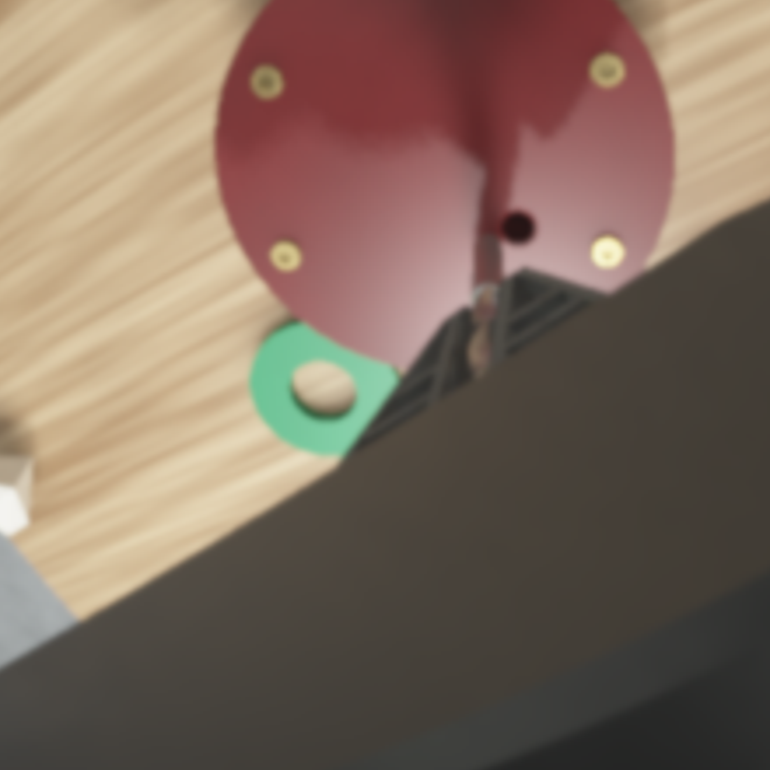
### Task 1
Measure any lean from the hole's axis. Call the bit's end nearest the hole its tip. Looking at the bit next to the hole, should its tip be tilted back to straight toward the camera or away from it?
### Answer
Its tip should be tilted back toward the camera.
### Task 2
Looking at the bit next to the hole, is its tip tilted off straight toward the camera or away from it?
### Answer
Its tip is tilted off away from the camera.
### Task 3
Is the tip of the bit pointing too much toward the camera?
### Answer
No
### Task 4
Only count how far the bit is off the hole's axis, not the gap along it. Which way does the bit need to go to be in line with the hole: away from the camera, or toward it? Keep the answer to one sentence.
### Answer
It needs to go toward the camera.
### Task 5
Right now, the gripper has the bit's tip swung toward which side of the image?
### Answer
Left
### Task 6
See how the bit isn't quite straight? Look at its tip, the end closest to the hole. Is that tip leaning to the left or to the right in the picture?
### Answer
Left
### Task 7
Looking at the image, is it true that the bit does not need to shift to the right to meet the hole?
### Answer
No
